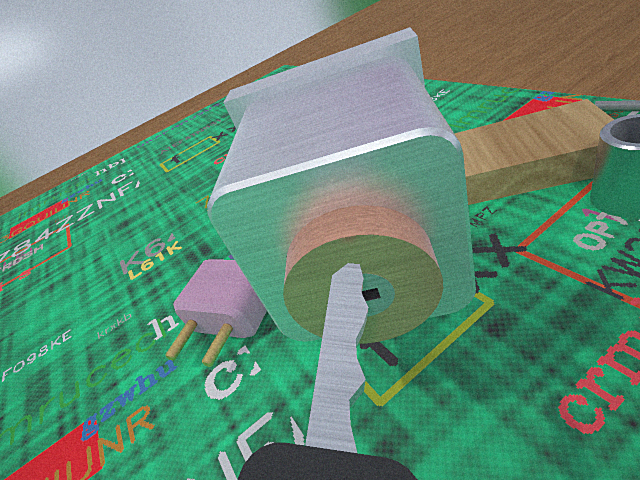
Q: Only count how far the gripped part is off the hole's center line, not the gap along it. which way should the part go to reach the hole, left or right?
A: right

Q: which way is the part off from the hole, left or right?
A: left

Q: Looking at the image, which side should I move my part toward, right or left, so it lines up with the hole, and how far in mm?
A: Right, 1.1 mm

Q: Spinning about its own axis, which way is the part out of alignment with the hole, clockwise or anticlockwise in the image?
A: It's out clockwise.

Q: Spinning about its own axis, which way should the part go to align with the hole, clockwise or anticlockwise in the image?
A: It should go anticlockwise.

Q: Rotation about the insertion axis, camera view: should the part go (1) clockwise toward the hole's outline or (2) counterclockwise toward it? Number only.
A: 2

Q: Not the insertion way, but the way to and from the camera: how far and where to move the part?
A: 11.7 mm farther from the camera

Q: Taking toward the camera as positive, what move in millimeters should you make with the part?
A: -11.7 mm

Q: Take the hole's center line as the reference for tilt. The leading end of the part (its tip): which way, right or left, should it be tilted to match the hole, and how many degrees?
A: Left, 8°

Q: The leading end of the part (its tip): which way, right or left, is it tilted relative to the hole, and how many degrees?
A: Right, 8°
